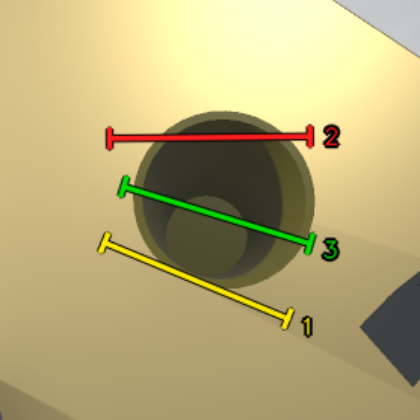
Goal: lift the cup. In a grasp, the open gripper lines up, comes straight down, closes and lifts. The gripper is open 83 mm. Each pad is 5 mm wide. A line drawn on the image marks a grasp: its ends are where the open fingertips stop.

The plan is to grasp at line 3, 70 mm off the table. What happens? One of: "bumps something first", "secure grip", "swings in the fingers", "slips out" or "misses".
secure grip
